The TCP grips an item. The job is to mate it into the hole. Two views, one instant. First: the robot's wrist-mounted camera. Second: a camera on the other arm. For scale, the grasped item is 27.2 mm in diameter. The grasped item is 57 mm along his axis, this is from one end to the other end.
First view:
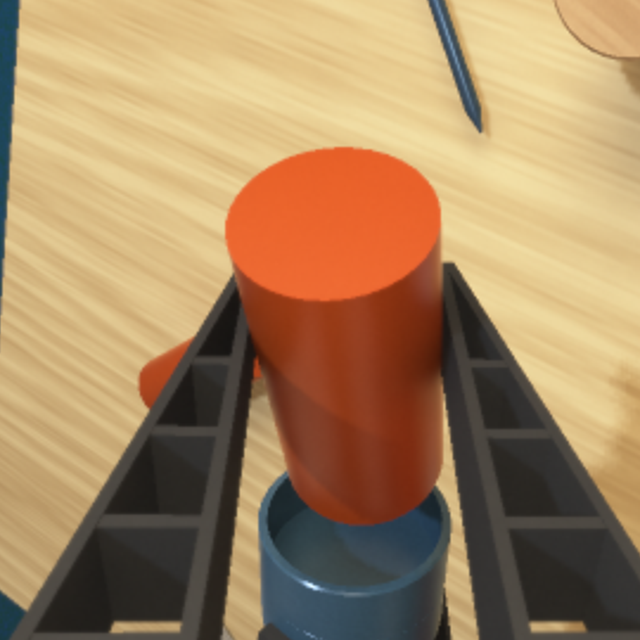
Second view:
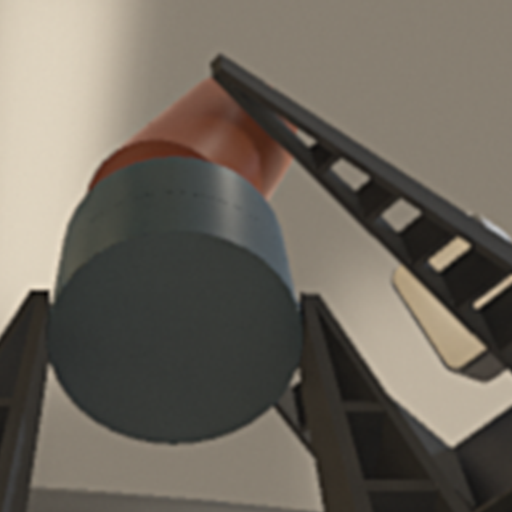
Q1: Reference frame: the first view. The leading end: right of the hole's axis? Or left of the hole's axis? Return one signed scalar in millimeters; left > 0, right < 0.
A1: -1.3
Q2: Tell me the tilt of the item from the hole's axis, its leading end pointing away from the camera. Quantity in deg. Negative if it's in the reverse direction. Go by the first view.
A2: 17
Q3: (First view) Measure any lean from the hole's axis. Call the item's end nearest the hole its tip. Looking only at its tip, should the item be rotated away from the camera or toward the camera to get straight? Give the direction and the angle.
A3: Toward the camera, 17°
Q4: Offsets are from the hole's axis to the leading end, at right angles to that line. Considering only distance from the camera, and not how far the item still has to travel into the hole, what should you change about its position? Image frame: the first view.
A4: Move it closer to the camera
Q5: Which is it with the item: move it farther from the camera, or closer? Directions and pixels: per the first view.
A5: Move it closer to the camera, 1.6 mm.
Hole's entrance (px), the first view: (355, 515)
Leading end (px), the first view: (364, 452)
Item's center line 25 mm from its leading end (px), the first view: (353, 366)
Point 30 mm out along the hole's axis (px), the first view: (360, 383)
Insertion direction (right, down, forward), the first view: [-0.03, 0.85, 0.53]
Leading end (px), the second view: (160, 219)
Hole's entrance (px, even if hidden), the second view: (173, 259)
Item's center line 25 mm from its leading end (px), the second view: (198, 177)
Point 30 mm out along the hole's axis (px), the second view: (172, 179)
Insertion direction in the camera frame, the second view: [0.01, 0.52, -0.85]
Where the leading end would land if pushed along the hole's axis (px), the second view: (160, 259)
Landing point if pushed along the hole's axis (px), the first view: (362, 508)
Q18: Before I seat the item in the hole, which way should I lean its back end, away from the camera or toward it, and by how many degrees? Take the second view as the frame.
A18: Toward the camera, by 7 degrees.
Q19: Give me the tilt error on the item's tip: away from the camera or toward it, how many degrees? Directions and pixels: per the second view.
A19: Toward the camera, 7°
